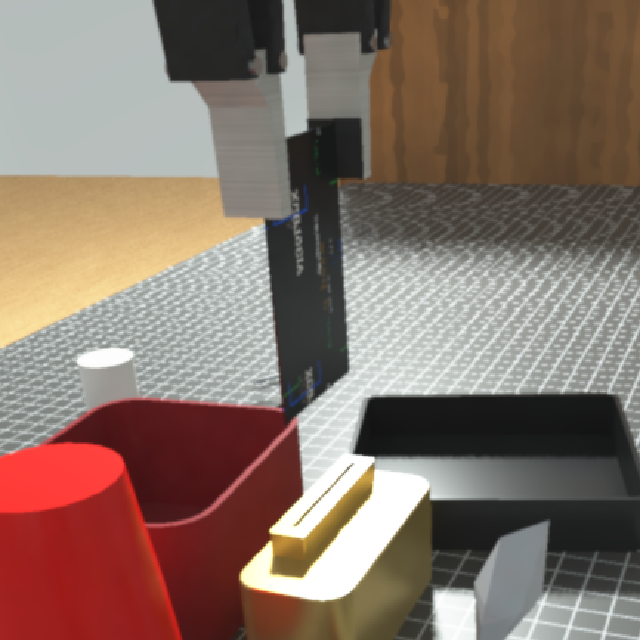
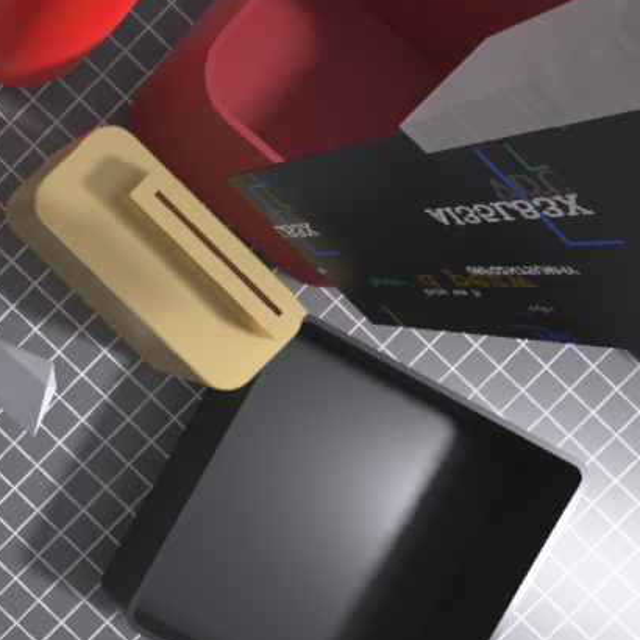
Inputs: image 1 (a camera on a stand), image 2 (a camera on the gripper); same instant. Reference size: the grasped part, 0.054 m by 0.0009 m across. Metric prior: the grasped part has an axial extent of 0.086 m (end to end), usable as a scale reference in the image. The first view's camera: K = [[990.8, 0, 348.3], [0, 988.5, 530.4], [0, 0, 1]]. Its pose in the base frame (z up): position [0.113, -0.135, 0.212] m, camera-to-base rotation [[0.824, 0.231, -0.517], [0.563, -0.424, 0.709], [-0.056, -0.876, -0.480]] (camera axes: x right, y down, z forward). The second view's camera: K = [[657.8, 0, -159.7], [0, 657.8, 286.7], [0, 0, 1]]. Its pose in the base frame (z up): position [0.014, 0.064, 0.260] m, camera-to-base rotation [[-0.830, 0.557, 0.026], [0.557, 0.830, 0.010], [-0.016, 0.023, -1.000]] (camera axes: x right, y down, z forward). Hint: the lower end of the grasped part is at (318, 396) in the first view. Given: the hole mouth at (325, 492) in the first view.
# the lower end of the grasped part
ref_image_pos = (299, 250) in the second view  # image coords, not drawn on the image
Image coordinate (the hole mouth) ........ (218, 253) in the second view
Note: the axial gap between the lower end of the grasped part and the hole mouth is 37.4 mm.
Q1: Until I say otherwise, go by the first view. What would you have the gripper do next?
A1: It's lined up and straight, so slide it straight in.
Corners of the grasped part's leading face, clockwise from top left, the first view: (285, 423), (346, 372), (348, 372), (288, 424)
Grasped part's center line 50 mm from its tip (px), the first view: (307, 251)
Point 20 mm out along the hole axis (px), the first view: (321, 442)
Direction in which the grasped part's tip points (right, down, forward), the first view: [0.06, 0.88, 0.47]
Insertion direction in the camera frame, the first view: [0.06, 0.88, 0.48]
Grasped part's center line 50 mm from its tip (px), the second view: (488, 241)
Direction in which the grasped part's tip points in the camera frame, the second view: [0.01, -0.02, 1.00]
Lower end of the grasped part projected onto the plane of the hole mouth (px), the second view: (218, 254)
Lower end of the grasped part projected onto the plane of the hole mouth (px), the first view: (326, 492)
